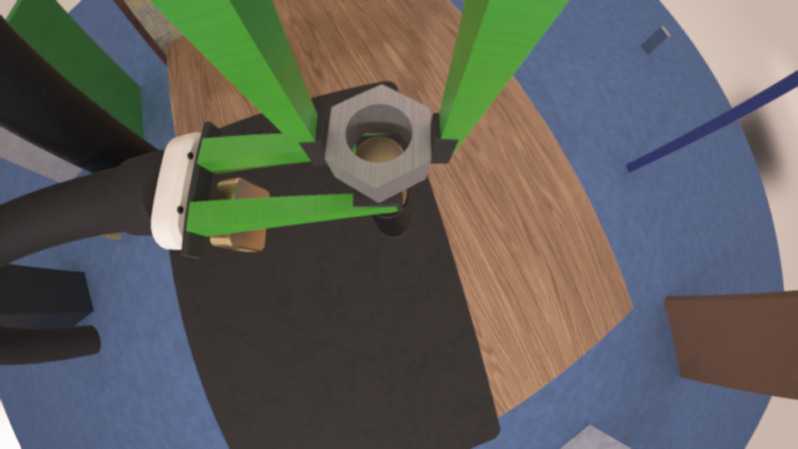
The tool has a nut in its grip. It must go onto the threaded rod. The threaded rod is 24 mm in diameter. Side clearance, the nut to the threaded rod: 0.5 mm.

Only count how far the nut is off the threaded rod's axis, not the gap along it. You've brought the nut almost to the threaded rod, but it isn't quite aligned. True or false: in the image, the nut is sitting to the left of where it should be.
False
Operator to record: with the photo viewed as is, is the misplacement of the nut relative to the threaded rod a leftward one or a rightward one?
Rightward
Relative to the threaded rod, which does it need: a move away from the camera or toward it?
toward
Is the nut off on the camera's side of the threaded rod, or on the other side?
the other side
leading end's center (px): (381, 153)
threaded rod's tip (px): (378, 159)
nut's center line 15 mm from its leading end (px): (379, 138)
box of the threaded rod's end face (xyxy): [354, 137, 403, 182]
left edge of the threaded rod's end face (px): (354, 164)
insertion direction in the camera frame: [0.02, 0.19, 0.98]
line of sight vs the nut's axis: 24 deg
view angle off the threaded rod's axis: 24 deg
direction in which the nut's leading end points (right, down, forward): [-0.02, 0.17, 0.98]
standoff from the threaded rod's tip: 2.9 mm
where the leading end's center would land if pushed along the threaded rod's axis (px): (381, 156)
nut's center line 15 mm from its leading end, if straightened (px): (377, 137)
